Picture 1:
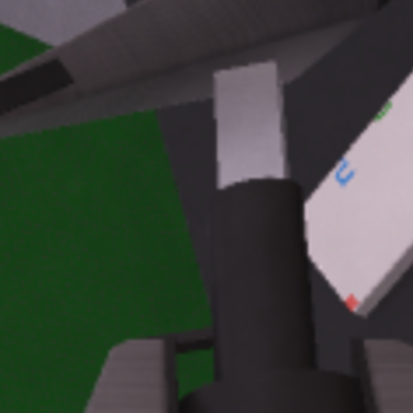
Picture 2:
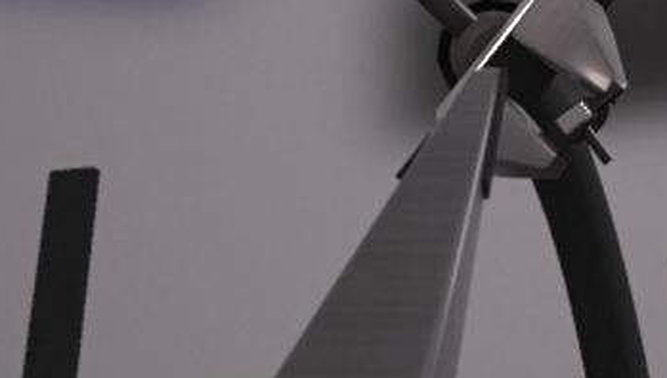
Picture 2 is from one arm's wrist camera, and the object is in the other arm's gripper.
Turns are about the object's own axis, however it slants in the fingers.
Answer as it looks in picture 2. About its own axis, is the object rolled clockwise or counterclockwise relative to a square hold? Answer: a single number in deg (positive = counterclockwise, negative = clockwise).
-16
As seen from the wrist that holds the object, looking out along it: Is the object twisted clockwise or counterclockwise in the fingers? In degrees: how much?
counterclockwise, 16°
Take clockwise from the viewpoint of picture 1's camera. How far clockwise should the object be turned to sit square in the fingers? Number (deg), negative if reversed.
16
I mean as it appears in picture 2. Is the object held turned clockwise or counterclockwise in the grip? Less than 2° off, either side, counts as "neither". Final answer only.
clockwise
